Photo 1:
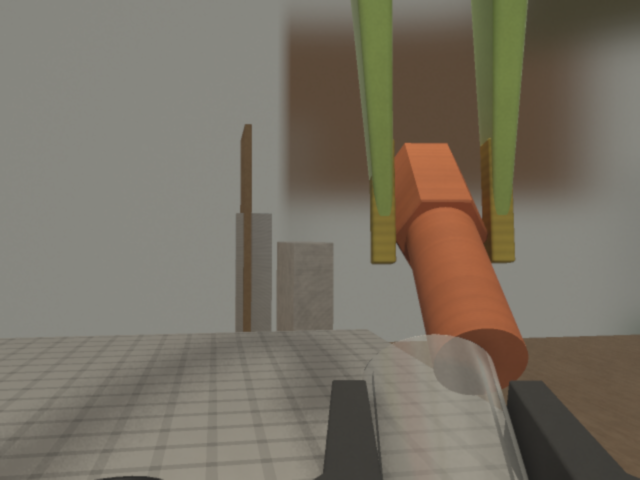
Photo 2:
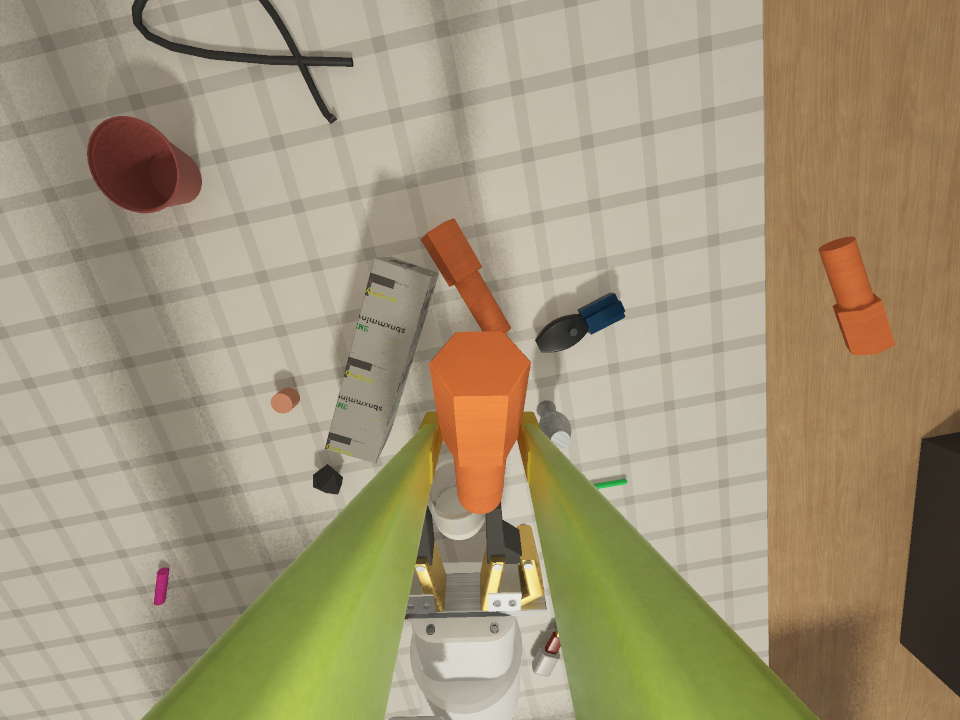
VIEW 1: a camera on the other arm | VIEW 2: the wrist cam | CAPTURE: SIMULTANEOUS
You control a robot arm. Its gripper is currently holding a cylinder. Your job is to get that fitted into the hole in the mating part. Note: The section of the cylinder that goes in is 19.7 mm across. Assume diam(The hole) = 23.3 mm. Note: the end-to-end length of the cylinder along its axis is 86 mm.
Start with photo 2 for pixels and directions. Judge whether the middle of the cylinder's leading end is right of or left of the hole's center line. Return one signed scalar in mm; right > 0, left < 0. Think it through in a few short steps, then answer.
Tip at [480, 491], hole at [455, 487]
Gap along the axis ≈ 1.6 mm
Pushed straight in, it lands at [480, 492]
Its miss has a component of 24.3 px right
Scale that way ≈ 2.28 px/mm
Offset = 24.3 / 2.28 = 10.7 mm
So: 10.7
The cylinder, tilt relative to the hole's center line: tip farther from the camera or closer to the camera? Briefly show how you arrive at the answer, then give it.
Tip at [480, 491]
50 mm back along its center line: [480, 431]
If it were straight, that would be at [478, 444]
The difference has a component of 13.4 px farther from the camera
At about 2.78 px/mm, that's 13.4 / 2.78 = 4.8 mm
Its rear end leans asin(4.8 / 50) = 6° that way, so its tip points closer to the camera
So: closer
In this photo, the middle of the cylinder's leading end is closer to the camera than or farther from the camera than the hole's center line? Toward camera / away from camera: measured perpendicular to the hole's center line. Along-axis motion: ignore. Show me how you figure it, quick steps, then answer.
Photo 2: tip at [480, 491], hole at [455, 487]
Photo 1: tip at [480, 363], hole at [427, 377]
Let g be the gap along the axis, d the offset away from photo 2's camera, and s the offset to the right in photo 2
s ≈ 10.7 mm
In photo 2 it looks -4.1 mm out along the axis: 0.31 g + 0.95 d - 0.09 s = -4.1
In photo 1 it looks 1.2 mm out along the axis: 0.81 g - 0.56 d - 0.2 s = 1.2
Solving: g = 1.5 mm, d = -3.8 mm
So: closer
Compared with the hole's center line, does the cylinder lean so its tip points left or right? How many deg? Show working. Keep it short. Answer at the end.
Tip at [480, 491]
50 mm back along its center line: [480, 431]
If it were straight, that would be at [478, 444]
The difference has a component of 3.2 px right
At about 2.99 px/mm, that's 3.2 / 2.99 = 1.1 mm
Its rear end leans asin(1.1 / 50) = 1° that way, so its tip points left
So: left, 1 degree
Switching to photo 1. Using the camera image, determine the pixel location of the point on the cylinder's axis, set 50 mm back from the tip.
[440, 233]
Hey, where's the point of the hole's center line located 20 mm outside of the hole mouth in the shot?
[414, 307]
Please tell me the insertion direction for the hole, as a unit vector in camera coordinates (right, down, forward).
[0.00, 0.63, -0.77]
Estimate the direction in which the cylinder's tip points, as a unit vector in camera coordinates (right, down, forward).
[-0.01, 0.55, -0.83]
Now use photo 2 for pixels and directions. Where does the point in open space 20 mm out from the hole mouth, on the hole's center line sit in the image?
[451, 471]
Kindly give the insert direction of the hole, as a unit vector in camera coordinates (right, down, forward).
[0.01, 0.58, 0.81]
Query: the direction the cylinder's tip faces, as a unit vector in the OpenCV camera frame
[0.00, 0.66, 0.75]
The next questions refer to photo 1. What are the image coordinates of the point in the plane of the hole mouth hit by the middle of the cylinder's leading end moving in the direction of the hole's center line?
[482, 369]
